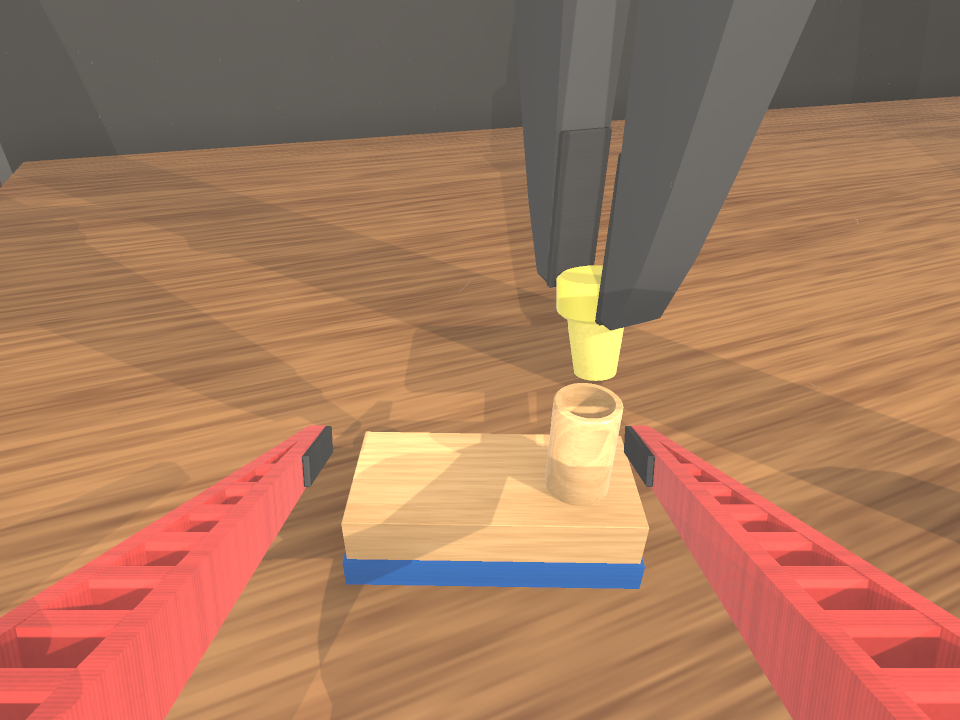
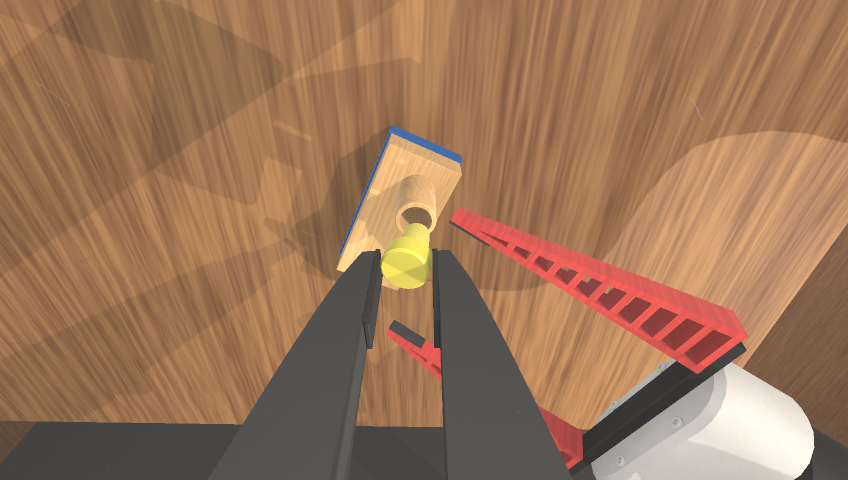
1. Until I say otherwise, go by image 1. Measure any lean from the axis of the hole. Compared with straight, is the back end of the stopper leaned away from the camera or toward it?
Away from the camera
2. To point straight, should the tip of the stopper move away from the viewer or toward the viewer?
away
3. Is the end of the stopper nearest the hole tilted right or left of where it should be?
right
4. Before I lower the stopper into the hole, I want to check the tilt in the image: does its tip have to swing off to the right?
No
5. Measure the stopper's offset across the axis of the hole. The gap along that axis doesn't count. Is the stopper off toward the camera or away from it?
toward
